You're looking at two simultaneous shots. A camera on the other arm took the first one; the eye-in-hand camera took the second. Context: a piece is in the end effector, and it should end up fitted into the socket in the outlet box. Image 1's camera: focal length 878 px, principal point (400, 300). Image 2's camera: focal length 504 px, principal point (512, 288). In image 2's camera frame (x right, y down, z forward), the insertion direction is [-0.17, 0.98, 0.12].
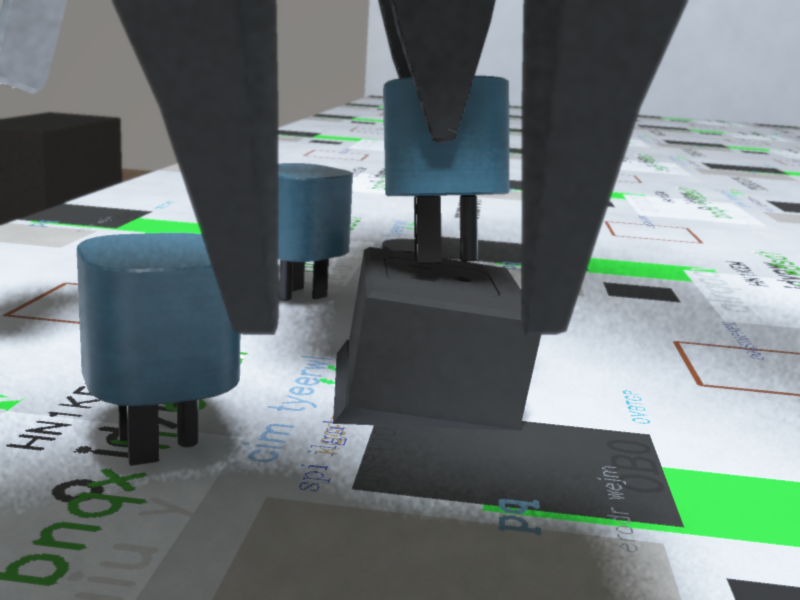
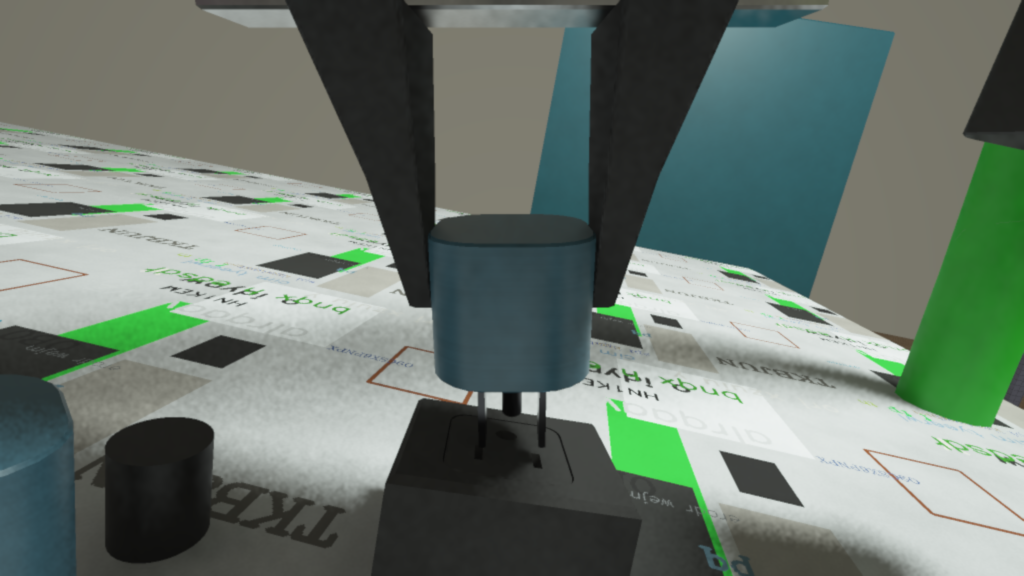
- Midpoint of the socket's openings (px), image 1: (440, 276)
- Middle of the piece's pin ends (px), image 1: (447, 261)
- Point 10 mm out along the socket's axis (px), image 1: (447, 239)
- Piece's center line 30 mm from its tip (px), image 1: (445, 147)
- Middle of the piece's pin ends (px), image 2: (512, 426)
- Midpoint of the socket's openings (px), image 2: (507, 446)
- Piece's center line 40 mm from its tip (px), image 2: (512, 256)
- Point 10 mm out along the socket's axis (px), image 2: (514, 404)
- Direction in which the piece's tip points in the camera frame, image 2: [0.00, 0.95, 0.30]
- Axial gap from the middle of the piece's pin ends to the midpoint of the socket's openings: 4.3 mm
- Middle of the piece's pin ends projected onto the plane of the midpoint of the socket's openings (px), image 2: (508, 444)
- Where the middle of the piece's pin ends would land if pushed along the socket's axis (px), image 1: (444, 276)

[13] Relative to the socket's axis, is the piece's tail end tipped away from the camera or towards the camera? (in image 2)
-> Towards

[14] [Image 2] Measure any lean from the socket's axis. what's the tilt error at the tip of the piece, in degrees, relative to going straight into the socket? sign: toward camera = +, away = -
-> -11°

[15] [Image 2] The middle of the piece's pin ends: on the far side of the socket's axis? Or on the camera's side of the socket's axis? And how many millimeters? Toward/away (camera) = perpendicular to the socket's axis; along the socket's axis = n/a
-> Far side, 1.0 mm

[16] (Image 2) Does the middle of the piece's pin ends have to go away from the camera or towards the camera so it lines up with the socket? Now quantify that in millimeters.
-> Towards, 1.0 mm

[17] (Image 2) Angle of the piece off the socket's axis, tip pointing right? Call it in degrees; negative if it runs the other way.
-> 9

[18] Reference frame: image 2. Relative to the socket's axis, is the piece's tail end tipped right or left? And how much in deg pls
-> Left, 9°

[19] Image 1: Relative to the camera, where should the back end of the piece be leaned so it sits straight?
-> Toward the camera

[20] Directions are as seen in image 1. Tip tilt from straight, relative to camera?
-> 9° toward the camera.
